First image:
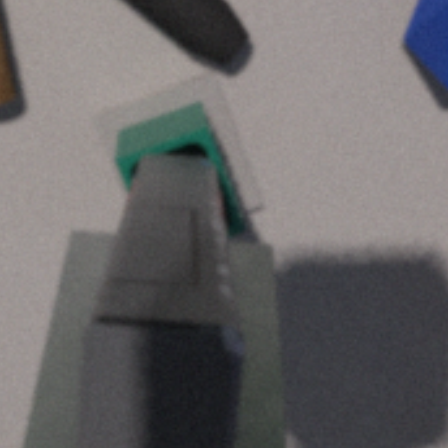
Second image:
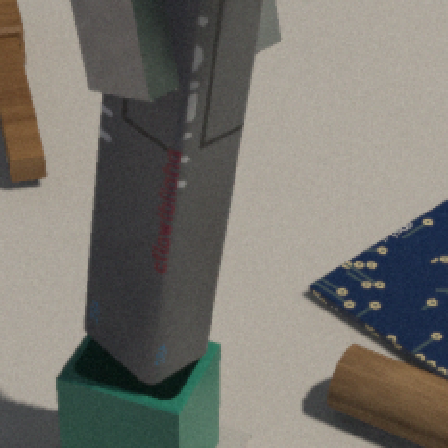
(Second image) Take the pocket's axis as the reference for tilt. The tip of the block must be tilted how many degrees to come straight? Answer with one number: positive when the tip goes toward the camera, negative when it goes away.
+3°
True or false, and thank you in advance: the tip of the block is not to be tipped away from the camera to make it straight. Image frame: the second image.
True
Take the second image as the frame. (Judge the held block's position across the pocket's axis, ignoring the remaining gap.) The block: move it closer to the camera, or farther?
Closer
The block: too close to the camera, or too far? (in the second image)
Too far
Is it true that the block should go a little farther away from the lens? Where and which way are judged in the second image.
No
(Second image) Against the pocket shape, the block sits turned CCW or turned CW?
CW
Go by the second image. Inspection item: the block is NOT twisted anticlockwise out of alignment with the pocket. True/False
True
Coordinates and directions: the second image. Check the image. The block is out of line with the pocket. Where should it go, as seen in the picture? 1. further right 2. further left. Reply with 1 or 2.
2
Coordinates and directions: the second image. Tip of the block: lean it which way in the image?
Right
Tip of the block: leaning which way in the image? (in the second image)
Left
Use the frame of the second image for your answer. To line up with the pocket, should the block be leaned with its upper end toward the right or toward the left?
Its upper end should be leaned toward the left.
